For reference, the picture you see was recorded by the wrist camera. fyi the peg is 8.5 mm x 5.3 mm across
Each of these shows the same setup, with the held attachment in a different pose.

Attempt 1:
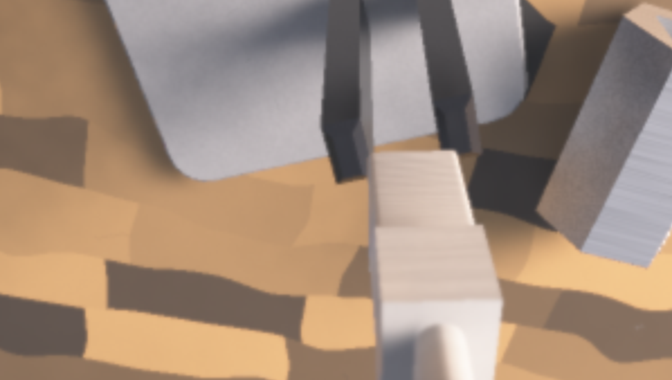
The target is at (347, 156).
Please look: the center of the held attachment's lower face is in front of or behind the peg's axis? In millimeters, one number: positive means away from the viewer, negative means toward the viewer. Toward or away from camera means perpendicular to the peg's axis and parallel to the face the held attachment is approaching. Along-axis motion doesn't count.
1.6
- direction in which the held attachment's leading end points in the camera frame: [-0.04, -0.67, 0.74]

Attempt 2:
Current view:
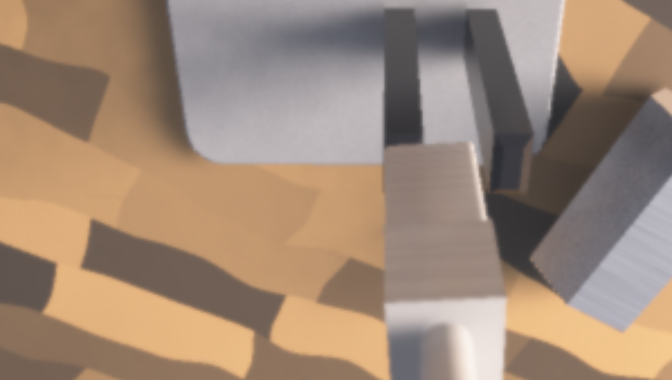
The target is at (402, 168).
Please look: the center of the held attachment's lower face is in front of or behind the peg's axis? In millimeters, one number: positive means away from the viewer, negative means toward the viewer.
-1.7
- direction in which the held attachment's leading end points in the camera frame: [0.00, -0.69, 0.73]
